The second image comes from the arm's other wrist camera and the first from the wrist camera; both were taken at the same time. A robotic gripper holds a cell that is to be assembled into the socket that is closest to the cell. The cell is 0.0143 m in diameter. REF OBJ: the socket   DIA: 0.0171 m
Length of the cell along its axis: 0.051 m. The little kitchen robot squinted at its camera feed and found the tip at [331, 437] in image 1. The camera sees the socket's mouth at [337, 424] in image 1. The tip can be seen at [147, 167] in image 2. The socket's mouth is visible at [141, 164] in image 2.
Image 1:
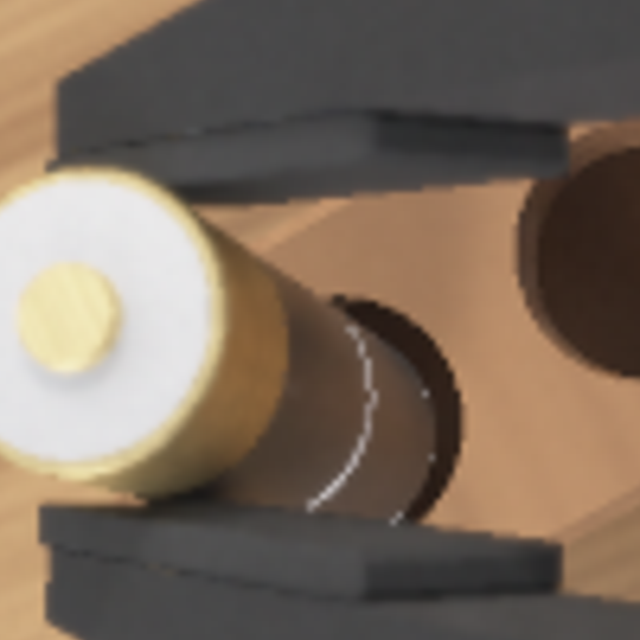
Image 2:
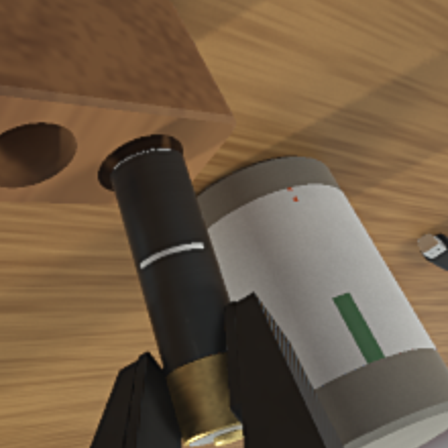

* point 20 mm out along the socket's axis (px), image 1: [280, 433]
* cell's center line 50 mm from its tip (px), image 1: [74, 319]
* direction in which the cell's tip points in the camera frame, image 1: [0.47, 0.18, 0.86]
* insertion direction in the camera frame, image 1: [0.42, 0.04, 0.91]
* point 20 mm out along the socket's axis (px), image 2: [179, 252]
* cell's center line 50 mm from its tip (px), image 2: [227, 433]
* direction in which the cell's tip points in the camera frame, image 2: [-0.29, -0.87, 0.40]
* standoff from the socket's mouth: 1.1 mm
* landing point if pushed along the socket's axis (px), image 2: [145, 162]
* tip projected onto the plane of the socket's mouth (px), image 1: [334, 436]

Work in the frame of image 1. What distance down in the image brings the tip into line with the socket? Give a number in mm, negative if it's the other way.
-0.8

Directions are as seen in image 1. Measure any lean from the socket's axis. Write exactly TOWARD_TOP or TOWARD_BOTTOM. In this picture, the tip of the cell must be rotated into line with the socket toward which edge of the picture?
TOWARD_TOP

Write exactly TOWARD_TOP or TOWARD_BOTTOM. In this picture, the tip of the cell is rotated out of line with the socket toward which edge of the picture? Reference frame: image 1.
TOWARD_BOTTOM

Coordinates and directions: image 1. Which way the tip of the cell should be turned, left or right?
It should be turned to the left.
